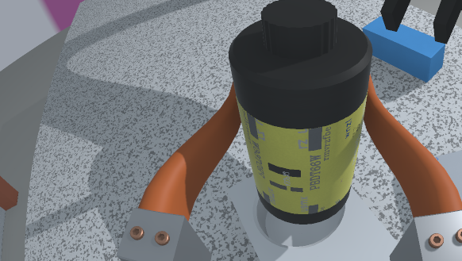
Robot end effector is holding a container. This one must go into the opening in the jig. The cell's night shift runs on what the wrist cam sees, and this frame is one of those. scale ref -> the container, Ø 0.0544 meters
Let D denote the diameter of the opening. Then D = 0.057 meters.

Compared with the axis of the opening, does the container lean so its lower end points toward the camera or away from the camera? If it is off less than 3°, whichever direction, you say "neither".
neither

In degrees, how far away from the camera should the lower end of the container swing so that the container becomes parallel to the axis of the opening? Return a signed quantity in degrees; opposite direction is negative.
1

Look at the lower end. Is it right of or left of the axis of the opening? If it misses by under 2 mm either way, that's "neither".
Right

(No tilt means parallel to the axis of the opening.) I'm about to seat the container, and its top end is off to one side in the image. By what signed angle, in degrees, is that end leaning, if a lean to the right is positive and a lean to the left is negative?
10°

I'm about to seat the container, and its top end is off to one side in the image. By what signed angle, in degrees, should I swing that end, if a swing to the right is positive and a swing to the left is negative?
-10°

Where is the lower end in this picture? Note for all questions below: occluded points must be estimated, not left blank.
(303, 184)

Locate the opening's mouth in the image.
(298, 205)

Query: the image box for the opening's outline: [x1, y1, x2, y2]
[255, 168, 342, 245]

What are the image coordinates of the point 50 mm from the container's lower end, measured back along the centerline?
(302, 126)

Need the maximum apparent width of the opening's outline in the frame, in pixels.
87 px

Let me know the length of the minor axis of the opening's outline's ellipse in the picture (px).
75 px

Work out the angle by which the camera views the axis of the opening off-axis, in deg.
27°

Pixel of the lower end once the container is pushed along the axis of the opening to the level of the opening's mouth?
(309, 201)
